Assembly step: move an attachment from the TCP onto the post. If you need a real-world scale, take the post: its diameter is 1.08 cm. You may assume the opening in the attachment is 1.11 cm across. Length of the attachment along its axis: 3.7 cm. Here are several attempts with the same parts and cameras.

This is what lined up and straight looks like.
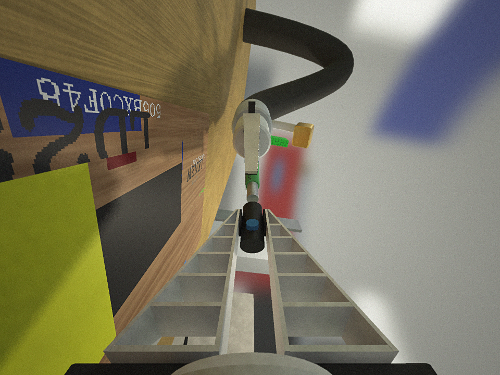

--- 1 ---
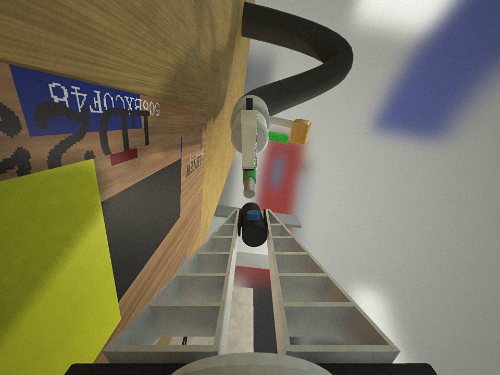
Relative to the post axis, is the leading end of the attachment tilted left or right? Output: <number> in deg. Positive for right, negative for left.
-5
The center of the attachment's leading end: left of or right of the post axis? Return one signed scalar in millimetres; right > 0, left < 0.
1.6
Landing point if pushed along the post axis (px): (250, 195)

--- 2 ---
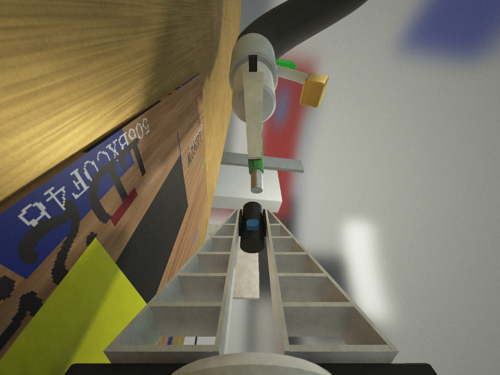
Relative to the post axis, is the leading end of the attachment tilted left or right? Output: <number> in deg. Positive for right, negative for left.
0
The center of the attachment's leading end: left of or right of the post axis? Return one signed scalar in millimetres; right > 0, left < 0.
-3.9
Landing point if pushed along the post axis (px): (252, 190)

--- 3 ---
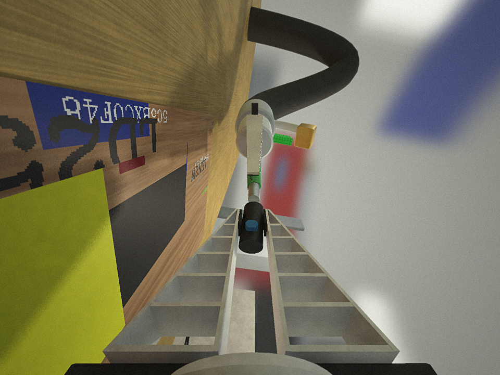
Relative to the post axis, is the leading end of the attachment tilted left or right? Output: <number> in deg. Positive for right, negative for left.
2
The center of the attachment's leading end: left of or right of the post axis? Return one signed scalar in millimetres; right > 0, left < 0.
0.3
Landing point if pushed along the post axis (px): (254, 195)

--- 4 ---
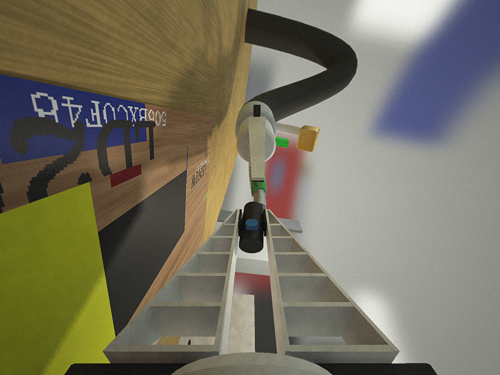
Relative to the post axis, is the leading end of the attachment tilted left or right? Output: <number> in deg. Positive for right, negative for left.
3
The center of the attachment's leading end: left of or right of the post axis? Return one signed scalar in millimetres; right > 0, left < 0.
-5.5
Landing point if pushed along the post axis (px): (253, 206)

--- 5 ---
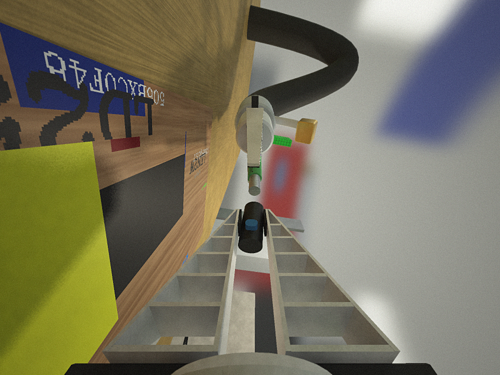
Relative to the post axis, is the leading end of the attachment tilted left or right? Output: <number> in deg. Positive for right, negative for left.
3
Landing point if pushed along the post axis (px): (254, 195)
